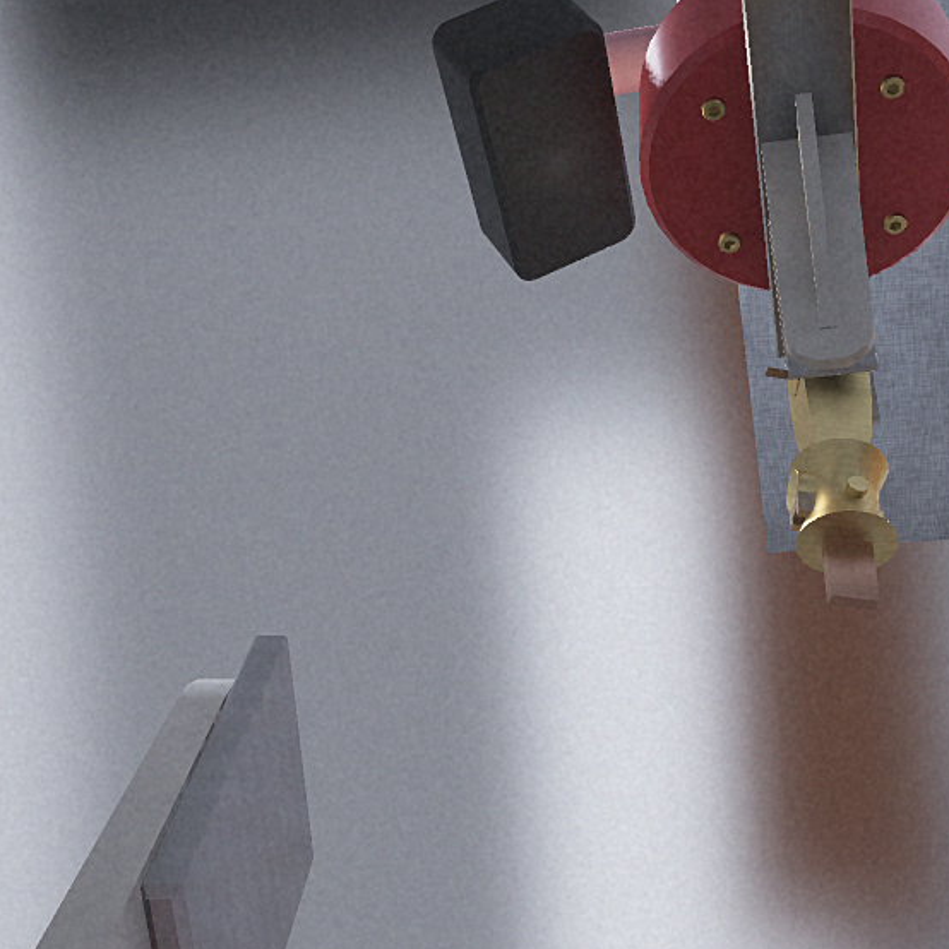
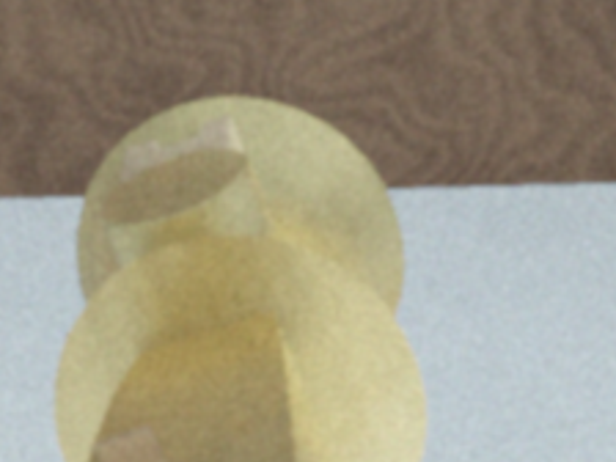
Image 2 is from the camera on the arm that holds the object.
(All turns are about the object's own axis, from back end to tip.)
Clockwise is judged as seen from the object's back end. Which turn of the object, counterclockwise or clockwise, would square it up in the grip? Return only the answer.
clockwise
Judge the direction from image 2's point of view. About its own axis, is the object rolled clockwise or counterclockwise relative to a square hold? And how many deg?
counterclockwise, 20°
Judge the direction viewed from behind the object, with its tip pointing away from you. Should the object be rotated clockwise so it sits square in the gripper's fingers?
yes
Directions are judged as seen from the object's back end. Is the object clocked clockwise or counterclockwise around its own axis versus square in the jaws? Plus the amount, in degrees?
counterclockwise, 20°
